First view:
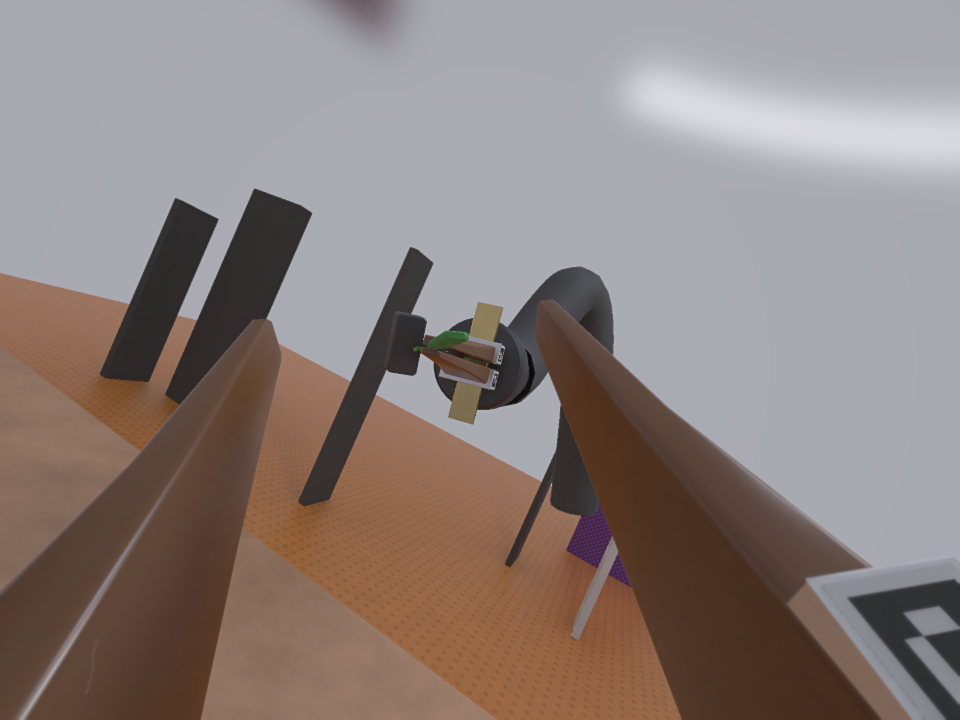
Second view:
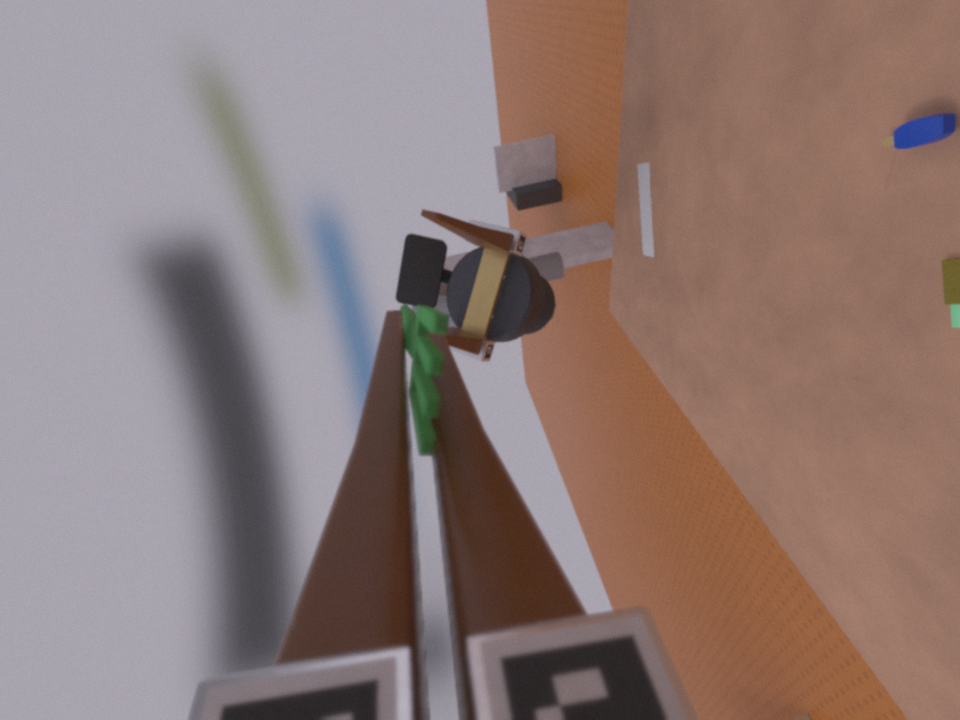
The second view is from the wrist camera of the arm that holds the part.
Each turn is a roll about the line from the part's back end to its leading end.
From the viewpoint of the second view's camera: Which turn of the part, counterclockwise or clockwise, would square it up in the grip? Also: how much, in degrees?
counterclockwise, 10°
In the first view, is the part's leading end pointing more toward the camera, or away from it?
toward
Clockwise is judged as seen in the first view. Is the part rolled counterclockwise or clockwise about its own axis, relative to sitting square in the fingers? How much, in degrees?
counterclockwise, 10°
